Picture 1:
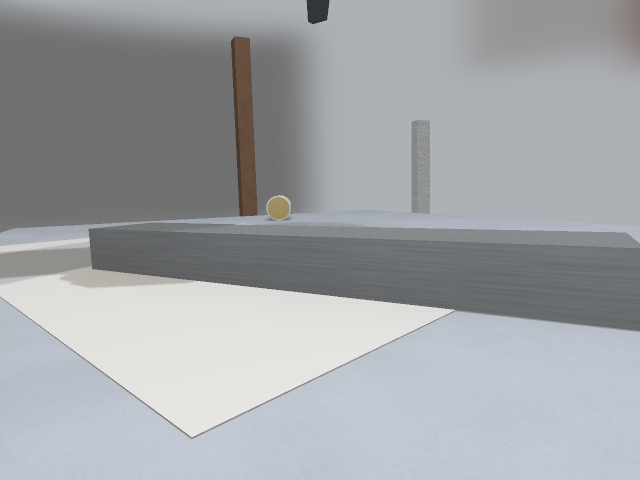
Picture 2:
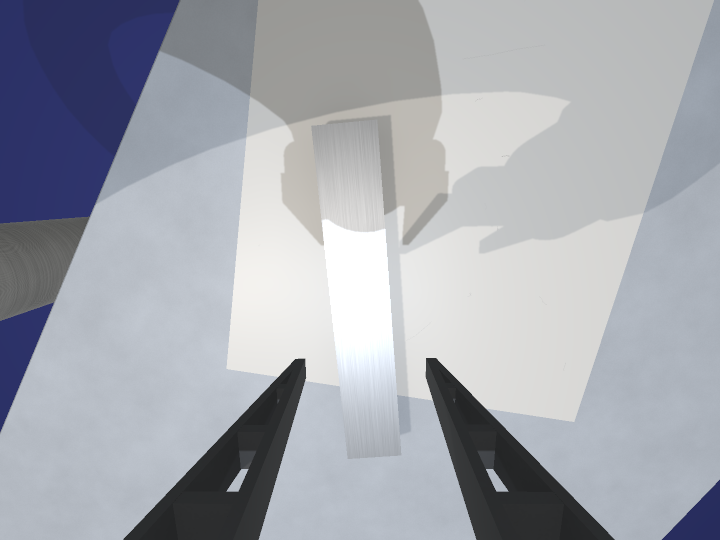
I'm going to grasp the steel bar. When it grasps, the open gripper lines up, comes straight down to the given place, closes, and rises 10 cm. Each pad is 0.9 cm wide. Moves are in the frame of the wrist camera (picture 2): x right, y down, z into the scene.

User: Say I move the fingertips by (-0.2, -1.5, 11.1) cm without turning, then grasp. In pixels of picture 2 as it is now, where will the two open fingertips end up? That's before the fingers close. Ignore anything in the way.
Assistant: (326, 304) and (393, 304)

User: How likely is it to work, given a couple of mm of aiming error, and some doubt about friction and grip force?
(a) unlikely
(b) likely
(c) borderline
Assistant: c
